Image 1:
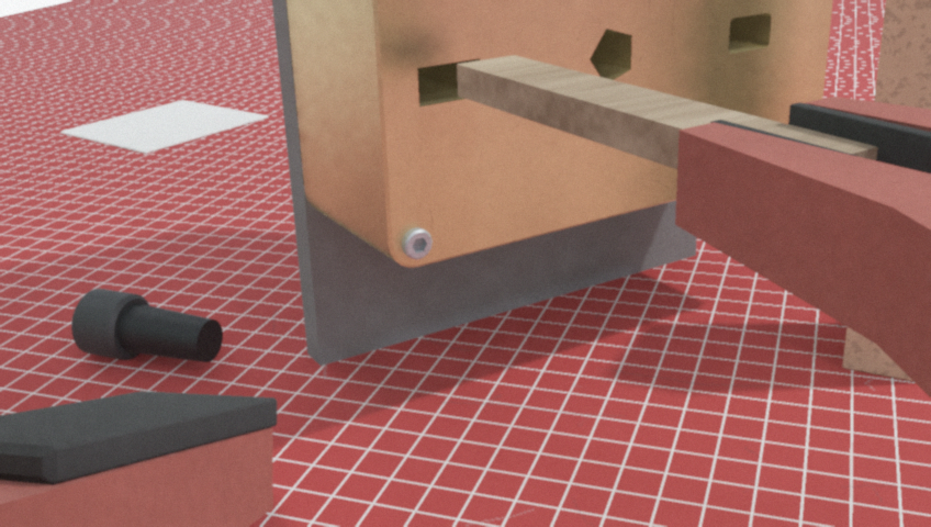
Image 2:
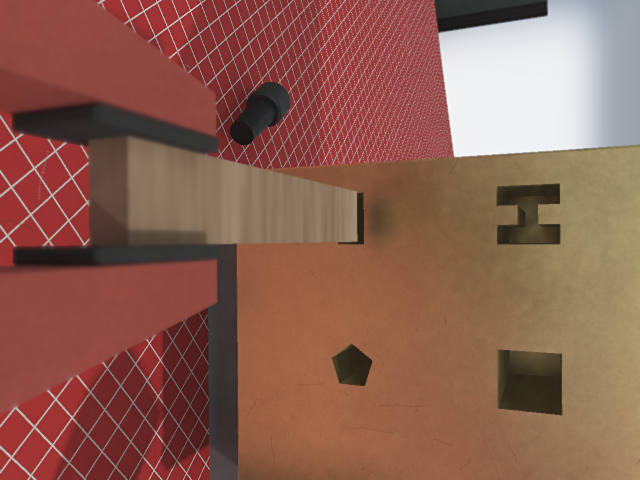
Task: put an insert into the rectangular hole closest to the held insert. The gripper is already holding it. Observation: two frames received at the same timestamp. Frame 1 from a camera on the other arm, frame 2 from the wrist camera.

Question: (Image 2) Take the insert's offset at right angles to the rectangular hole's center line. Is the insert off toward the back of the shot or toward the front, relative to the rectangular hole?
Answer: Toward the front

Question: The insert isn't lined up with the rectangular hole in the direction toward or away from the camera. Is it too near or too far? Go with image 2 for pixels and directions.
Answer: Too near

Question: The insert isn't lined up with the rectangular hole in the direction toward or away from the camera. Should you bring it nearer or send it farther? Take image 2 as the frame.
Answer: Farther
